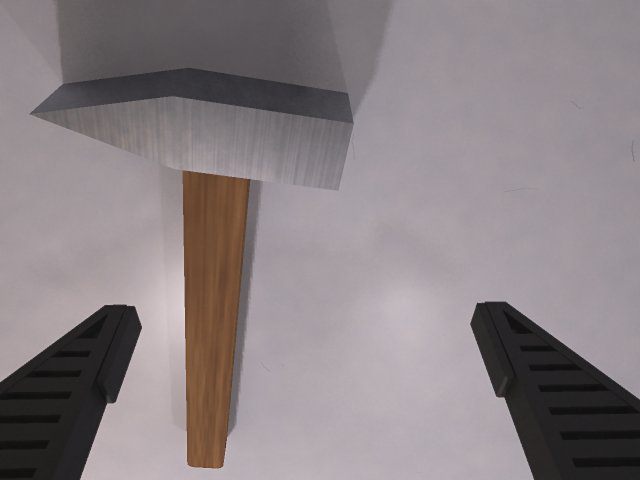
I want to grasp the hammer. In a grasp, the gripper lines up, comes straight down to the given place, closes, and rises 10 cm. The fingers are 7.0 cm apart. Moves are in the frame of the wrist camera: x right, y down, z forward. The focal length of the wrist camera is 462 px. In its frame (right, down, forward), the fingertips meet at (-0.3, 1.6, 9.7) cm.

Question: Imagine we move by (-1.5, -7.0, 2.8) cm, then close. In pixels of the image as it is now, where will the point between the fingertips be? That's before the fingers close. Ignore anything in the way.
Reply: (255, 40)

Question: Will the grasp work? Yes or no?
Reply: No

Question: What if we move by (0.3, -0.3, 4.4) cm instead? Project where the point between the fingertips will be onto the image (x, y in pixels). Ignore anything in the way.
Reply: (322, 281)

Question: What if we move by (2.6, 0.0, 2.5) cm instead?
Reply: (409, 298)
